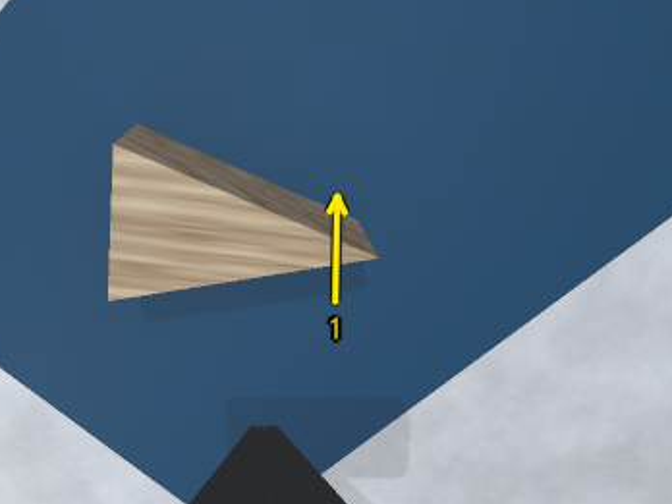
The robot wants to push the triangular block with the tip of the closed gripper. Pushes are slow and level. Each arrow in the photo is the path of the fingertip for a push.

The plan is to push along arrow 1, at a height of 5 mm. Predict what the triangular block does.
It slides, and turns counterclockwise by about 30° (seen from above).

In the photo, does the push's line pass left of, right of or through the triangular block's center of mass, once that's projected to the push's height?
Right of it

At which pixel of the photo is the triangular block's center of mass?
(205, 218)

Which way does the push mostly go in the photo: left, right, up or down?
up

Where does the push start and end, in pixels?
From (335, 302) to (337, 196)
